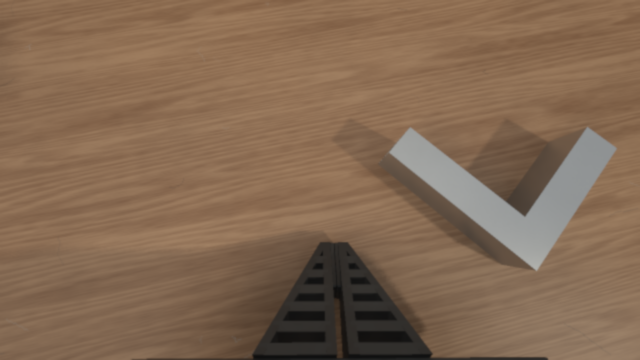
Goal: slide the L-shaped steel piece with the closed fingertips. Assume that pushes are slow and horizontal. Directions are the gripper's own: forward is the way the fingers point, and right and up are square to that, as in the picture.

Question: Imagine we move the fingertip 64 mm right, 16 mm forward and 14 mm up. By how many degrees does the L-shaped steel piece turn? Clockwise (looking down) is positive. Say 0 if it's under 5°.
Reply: 0

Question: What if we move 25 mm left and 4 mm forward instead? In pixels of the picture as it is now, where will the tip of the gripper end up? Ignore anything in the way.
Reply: (281, 241)

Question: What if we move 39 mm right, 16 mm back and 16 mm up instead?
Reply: (436, 256)

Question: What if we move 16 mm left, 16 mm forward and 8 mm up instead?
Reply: (300, 211)
